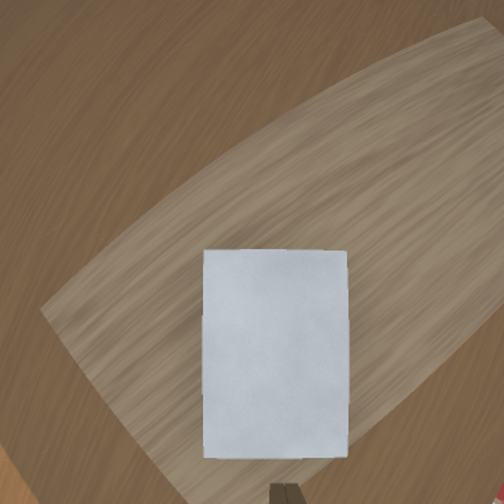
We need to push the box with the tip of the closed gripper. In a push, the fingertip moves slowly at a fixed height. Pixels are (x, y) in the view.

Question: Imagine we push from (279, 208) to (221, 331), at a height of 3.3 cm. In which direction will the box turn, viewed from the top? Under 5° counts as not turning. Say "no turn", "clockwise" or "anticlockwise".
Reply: anticlockwise
